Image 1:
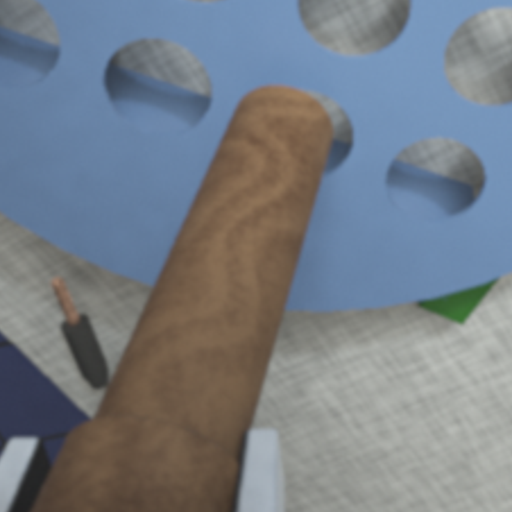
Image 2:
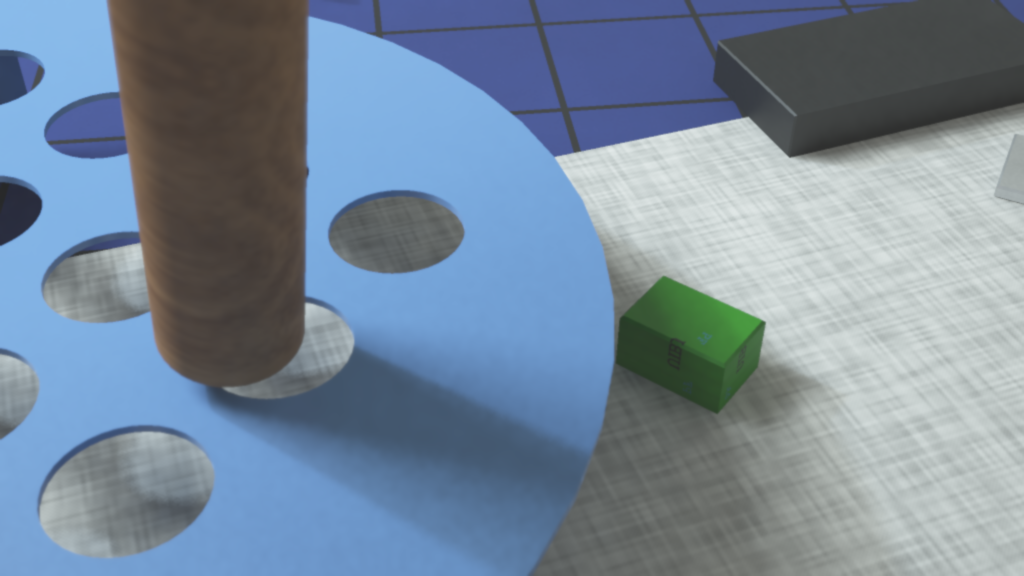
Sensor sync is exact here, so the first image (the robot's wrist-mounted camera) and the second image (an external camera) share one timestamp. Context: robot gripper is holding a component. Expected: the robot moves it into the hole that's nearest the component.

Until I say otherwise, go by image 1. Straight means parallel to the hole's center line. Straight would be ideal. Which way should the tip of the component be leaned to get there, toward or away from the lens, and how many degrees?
Away from the lens, 10°
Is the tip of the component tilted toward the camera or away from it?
toward
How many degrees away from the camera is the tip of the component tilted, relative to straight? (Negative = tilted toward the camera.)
-10°
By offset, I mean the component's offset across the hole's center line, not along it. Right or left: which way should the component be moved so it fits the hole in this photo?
right
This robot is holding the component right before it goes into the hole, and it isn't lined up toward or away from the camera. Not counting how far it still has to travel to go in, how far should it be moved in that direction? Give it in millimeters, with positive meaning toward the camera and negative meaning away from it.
-5.5 mm
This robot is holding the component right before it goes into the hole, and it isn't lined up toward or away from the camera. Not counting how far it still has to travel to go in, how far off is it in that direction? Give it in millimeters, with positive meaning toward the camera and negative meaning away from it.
+5.5 mm
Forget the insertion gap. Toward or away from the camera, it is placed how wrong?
Too much toward the camera
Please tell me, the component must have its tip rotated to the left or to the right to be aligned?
To the left.
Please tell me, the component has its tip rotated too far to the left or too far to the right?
Too far to the right.
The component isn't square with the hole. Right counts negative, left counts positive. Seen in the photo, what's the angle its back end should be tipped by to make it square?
-7°
